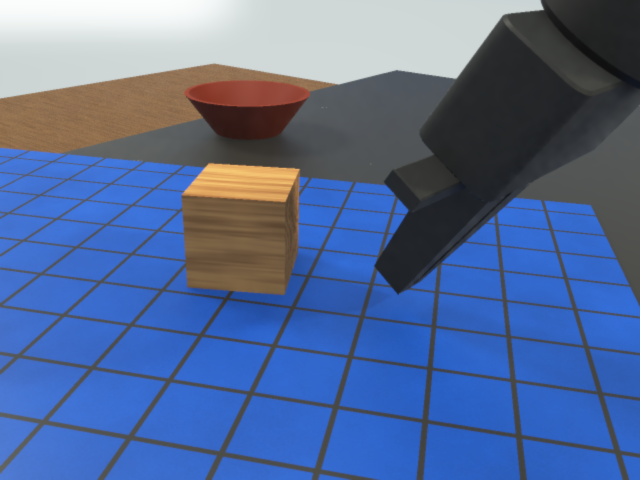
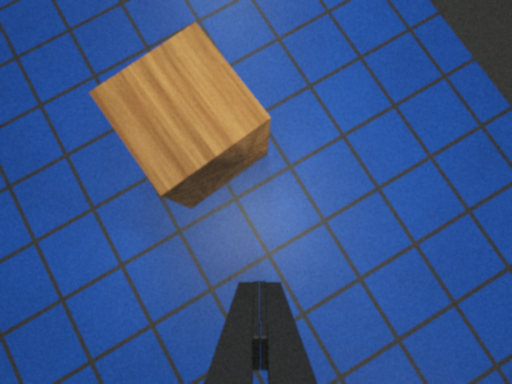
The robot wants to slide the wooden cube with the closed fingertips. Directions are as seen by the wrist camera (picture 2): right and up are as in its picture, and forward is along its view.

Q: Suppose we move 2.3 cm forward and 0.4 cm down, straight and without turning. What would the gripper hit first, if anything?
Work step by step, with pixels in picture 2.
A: Path of the gripper's tip: [259, 295] to [259, 286]
Height above the table: 1.2 cm to -1.1 cm
After 0.9 cm, a finger hits the table at [261, 305].
Answer: The table

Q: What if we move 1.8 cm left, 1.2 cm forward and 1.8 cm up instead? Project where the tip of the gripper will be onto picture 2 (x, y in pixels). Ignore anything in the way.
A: [217, 245]
